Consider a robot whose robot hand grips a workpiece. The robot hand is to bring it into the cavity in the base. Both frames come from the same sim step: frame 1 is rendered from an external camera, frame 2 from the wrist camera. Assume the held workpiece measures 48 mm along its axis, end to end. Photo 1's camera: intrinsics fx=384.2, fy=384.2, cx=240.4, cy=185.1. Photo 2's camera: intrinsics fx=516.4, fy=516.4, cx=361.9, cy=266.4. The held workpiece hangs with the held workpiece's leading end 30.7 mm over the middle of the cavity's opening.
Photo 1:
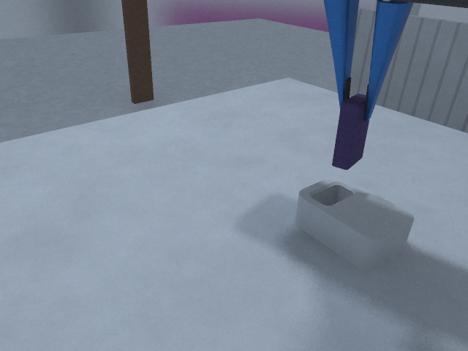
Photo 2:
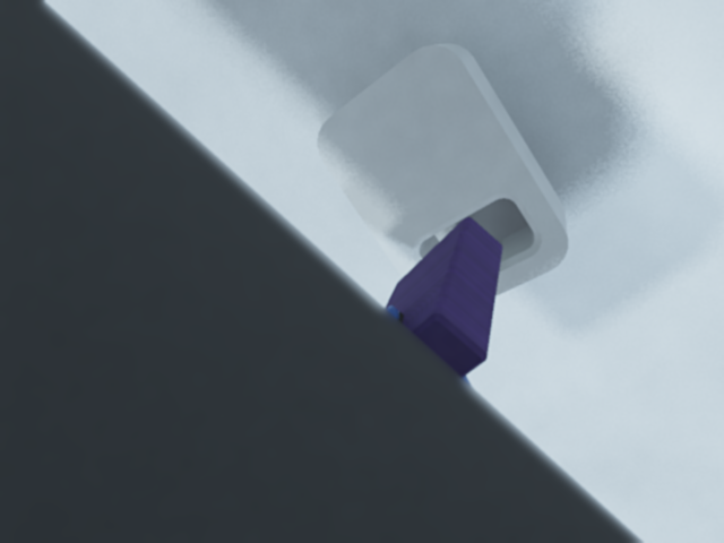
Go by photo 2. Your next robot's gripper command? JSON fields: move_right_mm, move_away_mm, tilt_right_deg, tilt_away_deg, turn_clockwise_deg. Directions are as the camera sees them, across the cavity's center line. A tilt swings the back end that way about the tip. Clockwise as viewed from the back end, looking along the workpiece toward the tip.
{"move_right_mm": 5.2, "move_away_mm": 4.8, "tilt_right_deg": -2, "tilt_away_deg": -3, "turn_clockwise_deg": 15}
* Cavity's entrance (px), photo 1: (333, 192)
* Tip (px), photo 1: (347, 162)
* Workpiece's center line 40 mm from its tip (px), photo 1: (356, 109)
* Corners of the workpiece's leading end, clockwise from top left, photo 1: (332, 166), (347, 154), (361, 158), (346, 170)
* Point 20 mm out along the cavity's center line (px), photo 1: (337, 170)
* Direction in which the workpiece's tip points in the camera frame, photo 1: [-0.03, 0.89, 0.46]
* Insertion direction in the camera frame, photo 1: [-0.05, 0.86, 0.51]
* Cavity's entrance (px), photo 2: (473, 246)
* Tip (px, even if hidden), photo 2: (447, 266)
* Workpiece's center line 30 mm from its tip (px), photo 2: (426, 328)
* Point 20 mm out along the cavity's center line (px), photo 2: (465, 272)
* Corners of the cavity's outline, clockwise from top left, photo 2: (412, 248), (508, 194), (540, 245), (442, 293)
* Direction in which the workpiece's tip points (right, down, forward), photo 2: [0.29, -0.45, 0.85]
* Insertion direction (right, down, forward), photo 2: [0.31, -0.39, 0.87]
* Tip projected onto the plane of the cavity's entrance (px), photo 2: (463, 228)
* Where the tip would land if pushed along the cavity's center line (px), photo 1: (339, 197)
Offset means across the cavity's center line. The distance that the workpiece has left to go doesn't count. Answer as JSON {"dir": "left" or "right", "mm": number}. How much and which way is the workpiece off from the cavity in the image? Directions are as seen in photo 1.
{"dir": "right", "mm": 5.7}
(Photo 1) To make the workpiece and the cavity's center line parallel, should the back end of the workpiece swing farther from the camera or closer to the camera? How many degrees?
Closer, 3°
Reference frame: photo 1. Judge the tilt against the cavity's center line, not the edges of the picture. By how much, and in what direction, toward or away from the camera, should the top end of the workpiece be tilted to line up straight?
3° toward the camera
